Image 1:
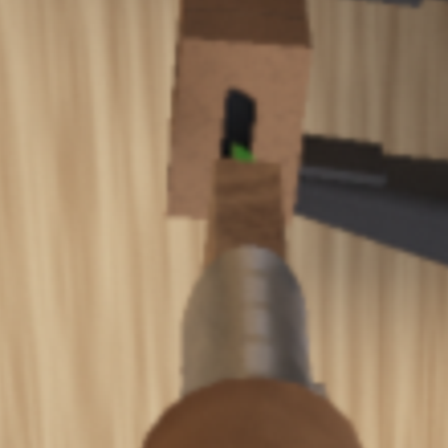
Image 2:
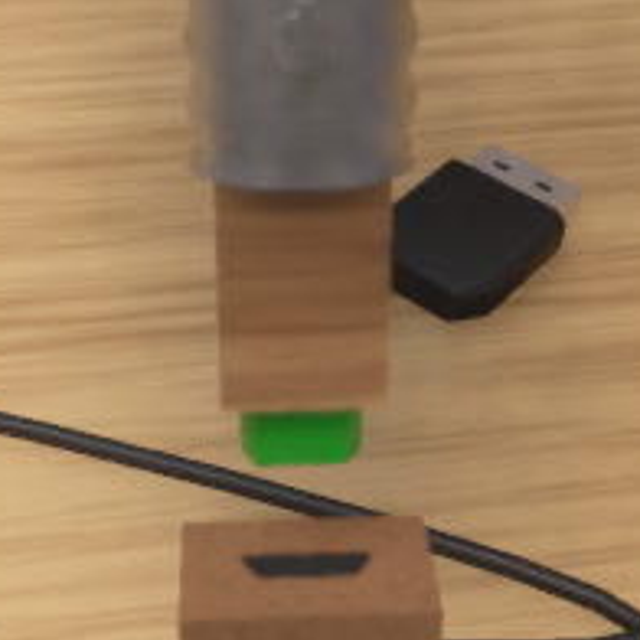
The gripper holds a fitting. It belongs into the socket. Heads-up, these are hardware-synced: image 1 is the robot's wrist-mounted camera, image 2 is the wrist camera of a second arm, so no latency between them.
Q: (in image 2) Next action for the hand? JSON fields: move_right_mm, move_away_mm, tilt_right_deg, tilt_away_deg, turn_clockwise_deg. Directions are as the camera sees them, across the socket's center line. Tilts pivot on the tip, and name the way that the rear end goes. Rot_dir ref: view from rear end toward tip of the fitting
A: {"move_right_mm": 0.3, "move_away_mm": 0.0, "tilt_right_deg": 0, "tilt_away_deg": 0, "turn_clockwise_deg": 0}
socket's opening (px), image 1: (237, 134)
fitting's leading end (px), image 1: (239, 186)
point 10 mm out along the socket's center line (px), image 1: (239, 187)
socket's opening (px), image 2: (306, 565)
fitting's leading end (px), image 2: (302, 458)
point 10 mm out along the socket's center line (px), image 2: (306, 449)
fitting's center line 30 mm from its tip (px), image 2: (300, 50)
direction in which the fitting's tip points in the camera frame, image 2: [0.00, 0.91, 0.41]
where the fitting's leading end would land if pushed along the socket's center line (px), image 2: (302, 565)
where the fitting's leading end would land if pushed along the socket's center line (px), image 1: (237, 137)
